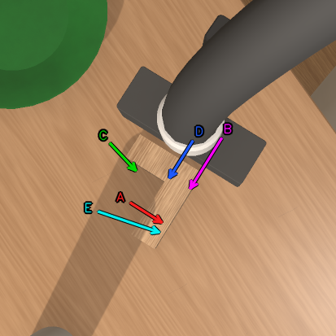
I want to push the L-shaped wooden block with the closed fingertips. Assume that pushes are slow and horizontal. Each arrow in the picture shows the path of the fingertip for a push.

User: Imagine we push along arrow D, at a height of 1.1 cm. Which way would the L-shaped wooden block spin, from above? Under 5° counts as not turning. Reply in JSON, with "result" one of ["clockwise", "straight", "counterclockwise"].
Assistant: {"result": "straight"}
